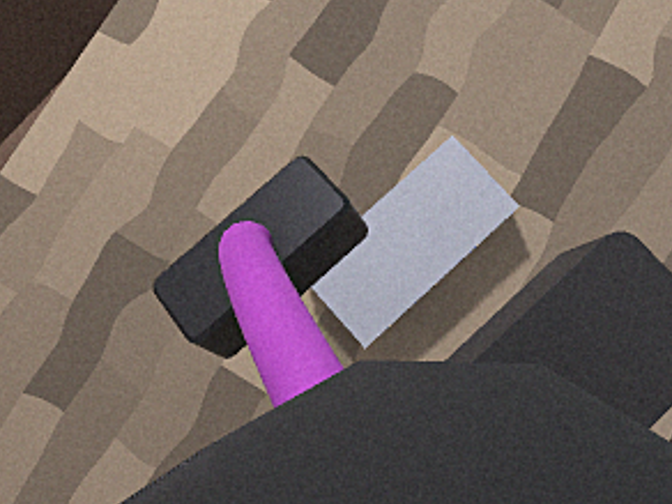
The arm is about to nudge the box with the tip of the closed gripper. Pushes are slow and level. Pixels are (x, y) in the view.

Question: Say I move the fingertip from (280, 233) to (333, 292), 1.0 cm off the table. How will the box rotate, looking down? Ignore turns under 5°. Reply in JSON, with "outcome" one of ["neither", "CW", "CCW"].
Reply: {"outcome": "CCW"}
